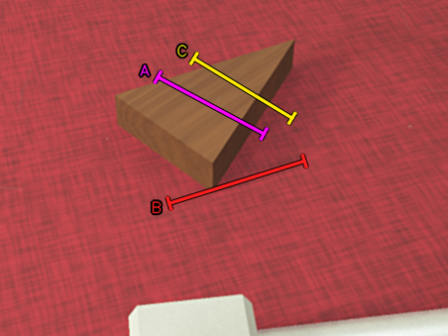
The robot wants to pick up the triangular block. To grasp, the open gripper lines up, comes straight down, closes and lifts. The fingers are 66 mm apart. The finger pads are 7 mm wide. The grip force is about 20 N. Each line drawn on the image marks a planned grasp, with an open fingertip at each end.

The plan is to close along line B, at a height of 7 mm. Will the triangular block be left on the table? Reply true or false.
true
